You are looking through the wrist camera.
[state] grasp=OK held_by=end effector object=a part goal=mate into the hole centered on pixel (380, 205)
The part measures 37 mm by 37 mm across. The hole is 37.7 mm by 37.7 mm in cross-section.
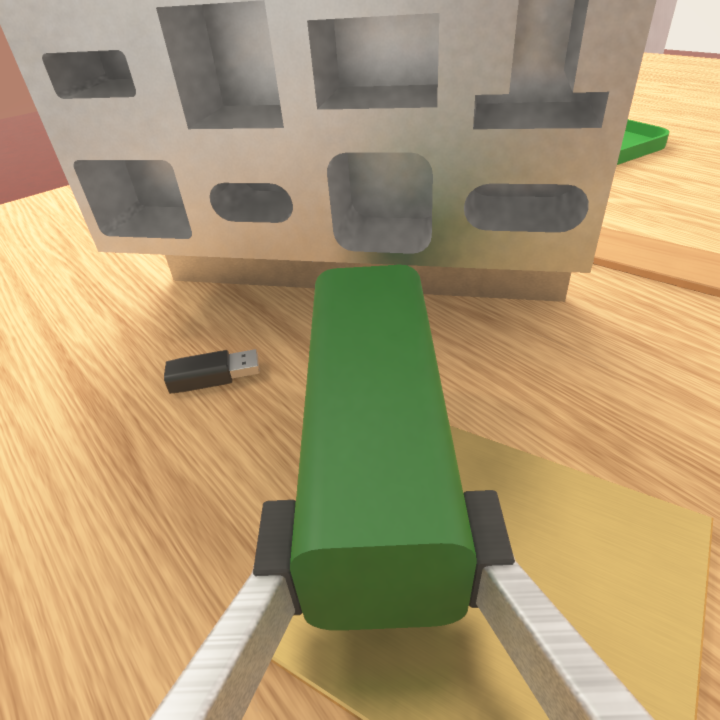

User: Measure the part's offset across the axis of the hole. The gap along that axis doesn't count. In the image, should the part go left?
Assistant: Yes
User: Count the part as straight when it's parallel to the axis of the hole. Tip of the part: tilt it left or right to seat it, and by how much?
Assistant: Right by 12°
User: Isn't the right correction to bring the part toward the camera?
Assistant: Yes
